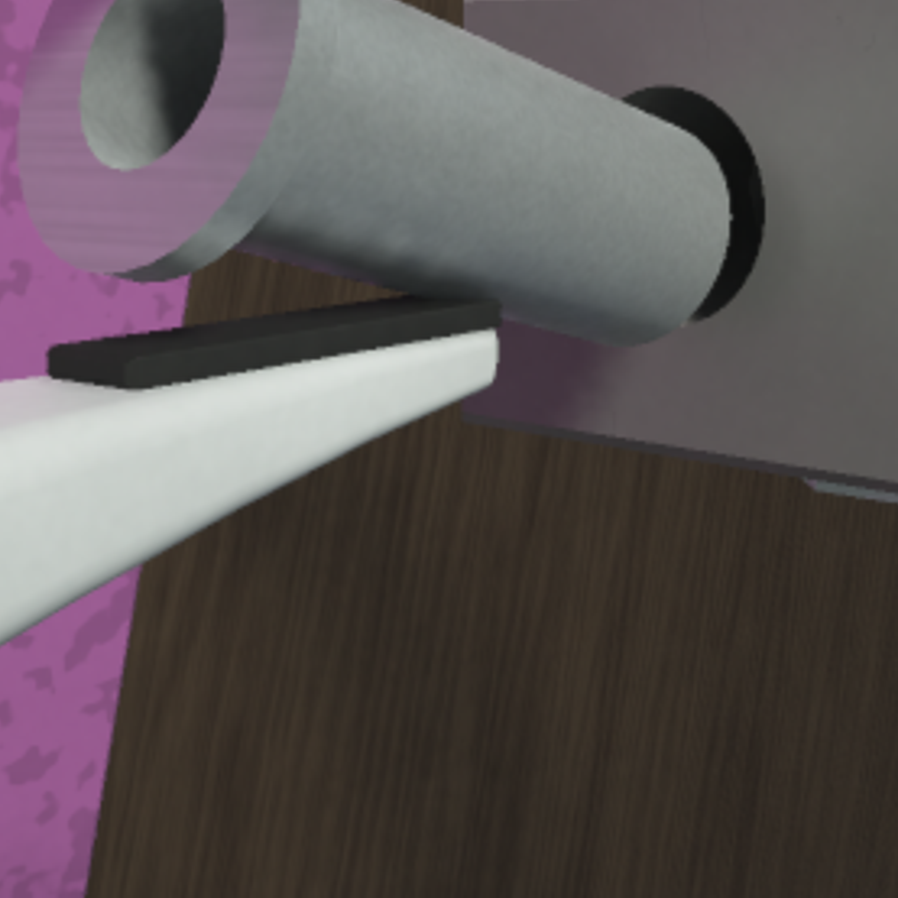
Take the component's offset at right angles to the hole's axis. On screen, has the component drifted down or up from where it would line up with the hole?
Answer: Down

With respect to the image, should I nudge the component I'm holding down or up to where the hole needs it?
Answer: up

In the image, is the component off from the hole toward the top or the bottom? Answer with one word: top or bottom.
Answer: bottom

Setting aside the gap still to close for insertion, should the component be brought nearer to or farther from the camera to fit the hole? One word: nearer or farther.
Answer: farther

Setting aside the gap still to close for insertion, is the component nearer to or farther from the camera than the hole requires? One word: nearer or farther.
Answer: nearer

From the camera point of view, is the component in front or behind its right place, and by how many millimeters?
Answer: In front, 1 mm

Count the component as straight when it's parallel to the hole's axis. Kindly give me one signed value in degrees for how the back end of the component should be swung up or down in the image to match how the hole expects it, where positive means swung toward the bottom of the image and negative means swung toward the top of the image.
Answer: +16°

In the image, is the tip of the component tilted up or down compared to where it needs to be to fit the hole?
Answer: down

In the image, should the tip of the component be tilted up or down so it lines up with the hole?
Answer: up
